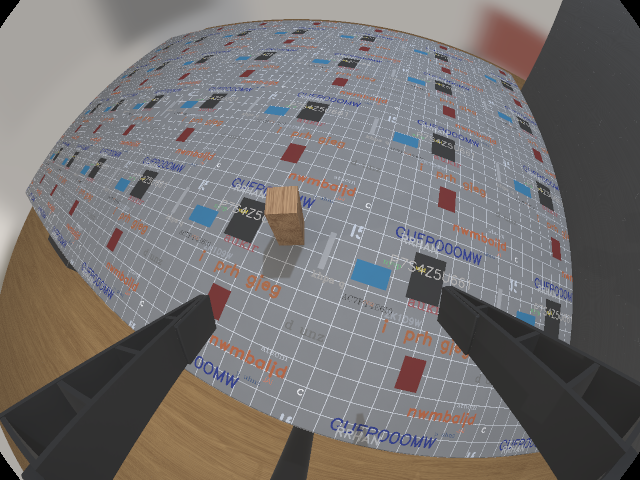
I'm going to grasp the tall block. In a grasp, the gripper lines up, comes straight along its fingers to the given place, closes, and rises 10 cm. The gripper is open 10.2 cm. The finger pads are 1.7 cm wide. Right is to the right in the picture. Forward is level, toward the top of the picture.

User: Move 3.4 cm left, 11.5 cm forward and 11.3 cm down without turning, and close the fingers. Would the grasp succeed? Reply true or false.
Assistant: true

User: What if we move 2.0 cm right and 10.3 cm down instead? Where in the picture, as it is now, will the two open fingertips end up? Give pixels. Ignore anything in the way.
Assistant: (290, 327) and (408, 320)

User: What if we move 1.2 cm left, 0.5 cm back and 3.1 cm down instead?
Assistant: (218, 324) and (397, 322)

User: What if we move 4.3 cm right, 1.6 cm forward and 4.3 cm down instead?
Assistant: (313, 296) and (464, 285)

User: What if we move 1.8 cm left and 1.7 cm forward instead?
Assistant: (186, 275) and (400, 270)
